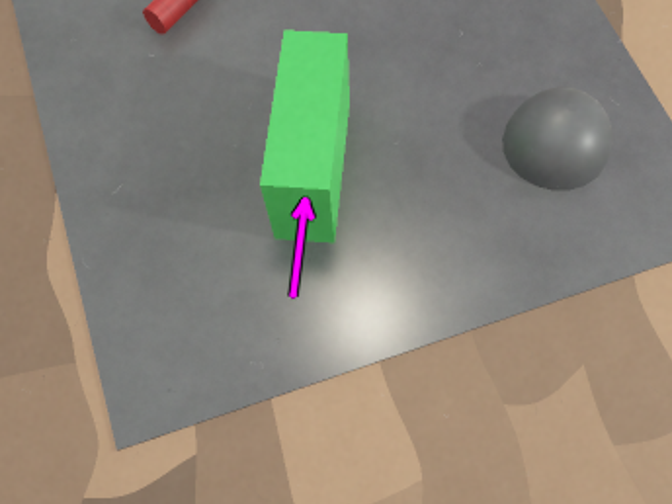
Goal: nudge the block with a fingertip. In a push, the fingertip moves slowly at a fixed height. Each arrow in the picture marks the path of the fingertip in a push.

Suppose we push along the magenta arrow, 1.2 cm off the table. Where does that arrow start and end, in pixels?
From (293, 295) to (305, 200)

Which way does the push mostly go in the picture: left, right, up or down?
up

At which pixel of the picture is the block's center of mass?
(310, 139)

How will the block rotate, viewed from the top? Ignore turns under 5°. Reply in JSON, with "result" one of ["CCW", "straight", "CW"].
{"result": "straight"}
